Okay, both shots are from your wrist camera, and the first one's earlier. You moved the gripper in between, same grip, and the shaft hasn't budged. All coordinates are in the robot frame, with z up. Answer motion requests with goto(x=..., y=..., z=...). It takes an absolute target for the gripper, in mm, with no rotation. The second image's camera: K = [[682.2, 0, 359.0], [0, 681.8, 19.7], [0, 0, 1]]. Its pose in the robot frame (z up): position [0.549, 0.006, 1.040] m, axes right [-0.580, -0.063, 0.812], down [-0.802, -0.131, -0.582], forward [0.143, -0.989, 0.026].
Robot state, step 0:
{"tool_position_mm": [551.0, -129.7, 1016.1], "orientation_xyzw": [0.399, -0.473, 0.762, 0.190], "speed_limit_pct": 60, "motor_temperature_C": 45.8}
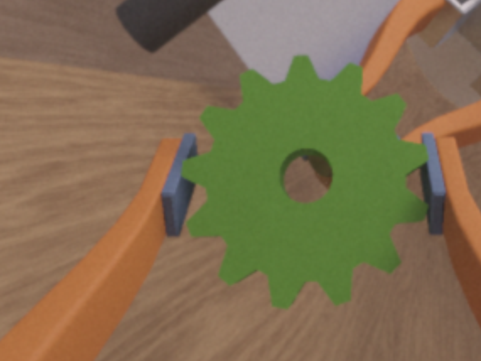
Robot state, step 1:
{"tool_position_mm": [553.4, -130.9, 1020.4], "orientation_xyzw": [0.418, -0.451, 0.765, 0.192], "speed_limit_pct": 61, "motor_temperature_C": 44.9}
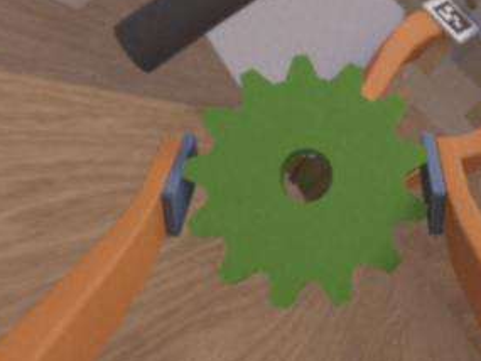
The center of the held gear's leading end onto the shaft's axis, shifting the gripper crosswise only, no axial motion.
goto(x=552.9, y=-131.1, z=1022.1)
